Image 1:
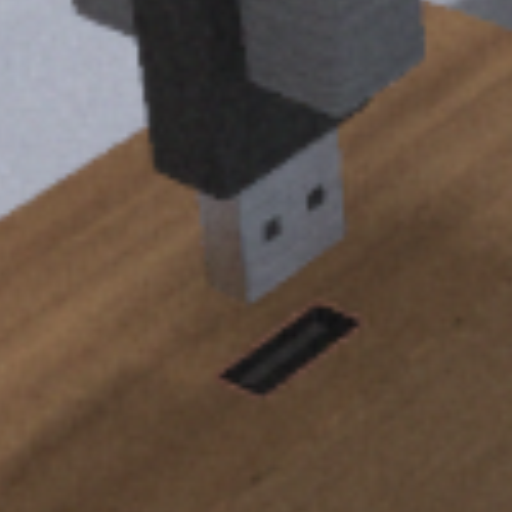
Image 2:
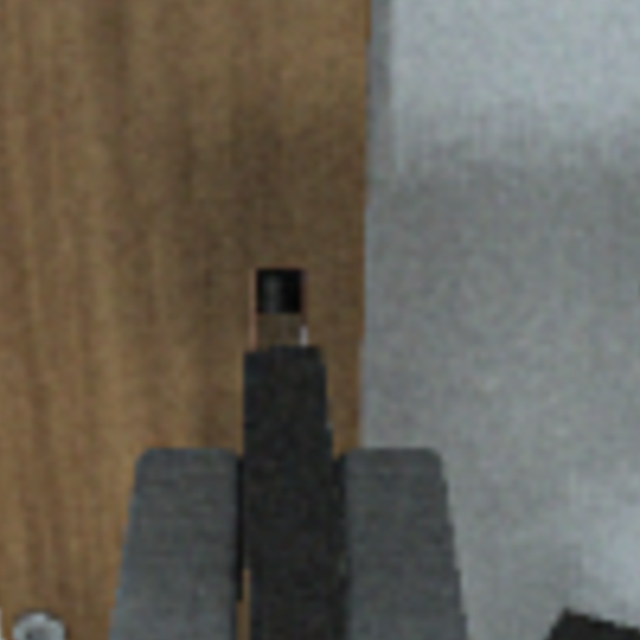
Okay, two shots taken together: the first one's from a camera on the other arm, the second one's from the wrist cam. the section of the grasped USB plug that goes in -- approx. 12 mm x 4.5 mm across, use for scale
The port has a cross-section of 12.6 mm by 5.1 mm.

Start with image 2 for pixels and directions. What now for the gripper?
It's lined up and straight, so guide it straight in.
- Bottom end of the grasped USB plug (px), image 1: [278, 261]
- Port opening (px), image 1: [291, 349]
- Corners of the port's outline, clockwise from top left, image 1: [216, 377], [318, 302], [363, 322], [263, 398]
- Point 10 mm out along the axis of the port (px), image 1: [278, 250]
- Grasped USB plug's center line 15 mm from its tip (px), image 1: [262, 104]
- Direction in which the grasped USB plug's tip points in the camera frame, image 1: [-0.01, 0.77, 0.64]
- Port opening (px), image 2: [280, 320]
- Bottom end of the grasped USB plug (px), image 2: [279, 363]
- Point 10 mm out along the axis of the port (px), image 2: [279, 367]
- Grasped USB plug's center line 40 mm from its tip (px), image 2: [292, 611]
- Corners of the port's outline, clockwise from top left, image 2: [256, 268], [303, 268], [303, 370], [257, 370]
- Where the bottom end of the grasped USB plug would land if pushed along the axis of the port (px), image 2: [279, 321]
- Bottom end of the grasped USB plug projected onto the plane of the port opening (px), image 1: [289, 350]
